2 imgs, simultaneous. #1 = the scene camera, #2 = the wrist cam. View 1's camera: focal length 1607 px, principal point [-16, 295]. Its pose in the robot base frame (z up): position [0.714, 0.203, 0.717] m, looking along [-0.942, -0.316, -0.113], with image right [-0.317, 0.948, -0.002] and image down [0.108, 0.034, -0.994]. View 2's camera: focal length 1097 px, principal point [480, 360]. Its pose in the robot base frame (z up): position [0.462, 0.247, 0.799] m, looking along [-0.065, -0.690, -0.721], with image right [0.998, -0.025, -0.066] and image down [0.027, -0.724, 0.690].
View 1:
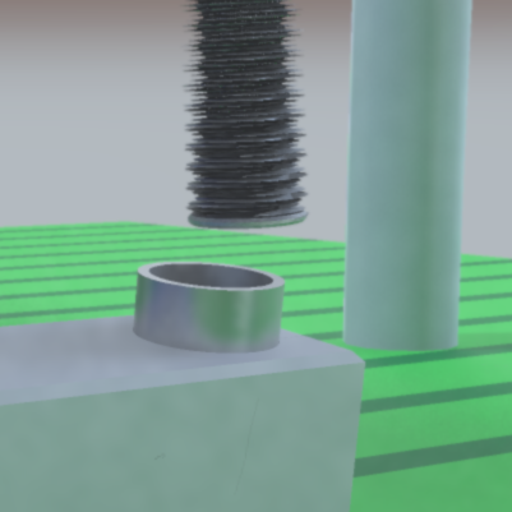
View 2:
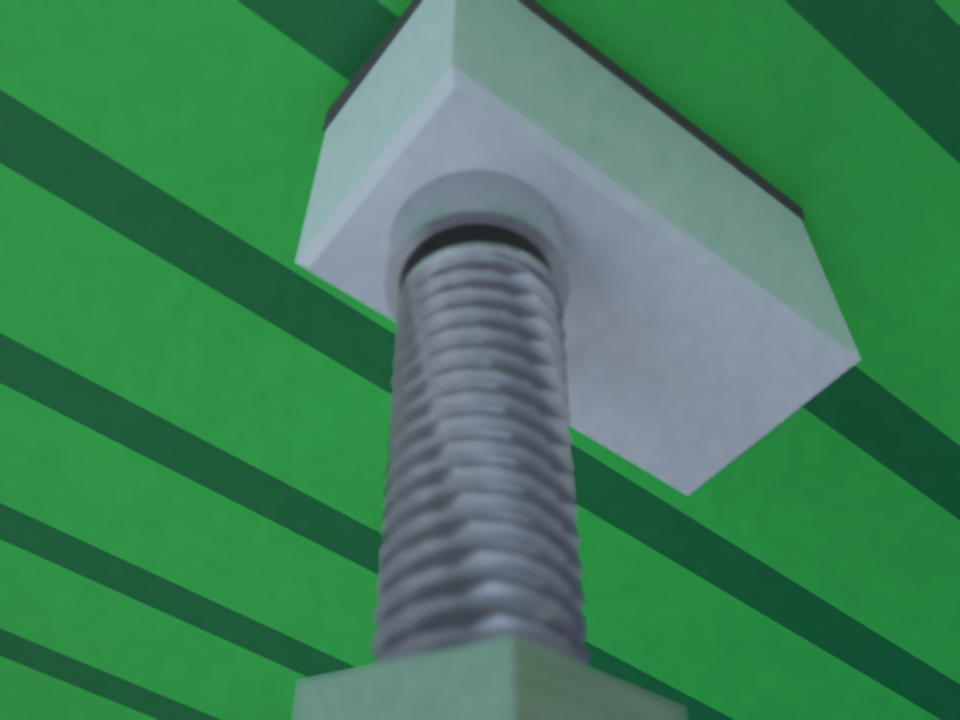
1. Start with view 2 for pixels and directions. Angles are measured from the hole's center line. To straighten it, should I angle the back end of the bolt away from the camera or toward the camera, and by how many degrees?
Toward the camera, 7 degrees
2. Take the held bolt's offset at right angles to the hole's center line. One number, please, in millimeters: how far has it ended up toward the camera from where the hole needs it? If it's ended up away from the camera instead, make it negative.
+5.3 mm
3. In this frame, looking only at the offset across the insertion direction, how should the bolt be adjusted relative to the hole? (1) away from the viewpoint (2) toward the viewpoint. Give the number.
1
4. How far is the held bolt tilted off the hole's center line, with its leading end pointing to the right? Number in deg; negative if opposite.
0
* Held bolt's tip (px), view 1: [247, 221]
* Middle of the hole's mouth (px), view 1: [210, 275]
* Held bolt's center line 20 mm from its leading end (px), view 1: [243, 97]
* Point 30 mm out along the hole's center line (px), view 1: [226, 92]
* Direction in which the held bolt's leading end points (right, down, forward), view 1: [0.05, 0.99, 0.16]
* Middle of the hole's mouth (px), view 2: [477, 290]
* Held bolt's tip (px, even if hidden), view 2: [480, 300]
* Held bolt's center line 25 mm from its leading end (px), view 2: [479, 462]
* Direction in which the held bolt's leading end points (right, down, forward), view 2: [0.00, -0.71, 0.70]
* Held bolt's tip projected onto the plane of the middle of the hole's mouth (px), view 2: [480, 256]
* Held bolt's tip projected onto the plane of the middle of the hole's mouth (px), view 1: [242, 279]
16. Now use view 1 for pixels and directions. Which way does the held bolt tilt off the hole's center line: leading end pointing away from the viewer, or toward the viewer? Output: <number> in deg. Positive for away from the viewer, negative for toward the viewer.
-1
